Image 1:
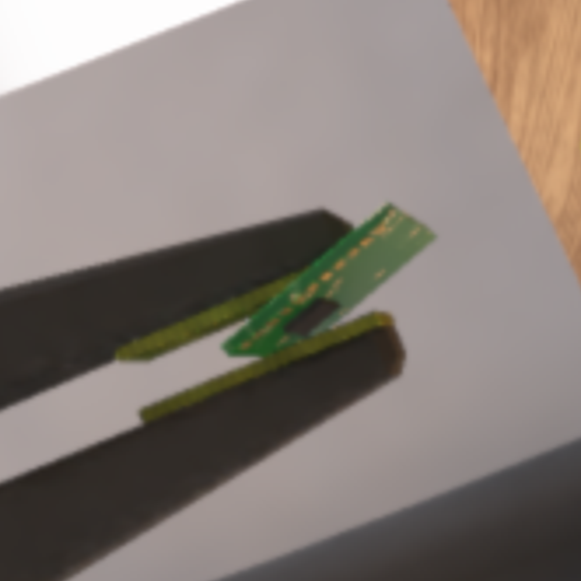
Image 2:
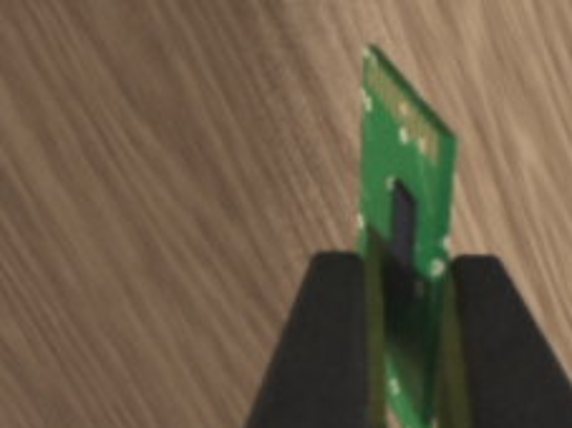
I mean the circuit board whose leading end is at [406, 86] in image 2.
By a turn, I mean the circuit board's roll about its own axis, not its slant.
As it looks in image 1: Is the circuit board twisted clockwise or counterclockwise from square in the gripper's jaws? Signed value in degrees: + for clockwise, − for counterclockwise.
-17.5
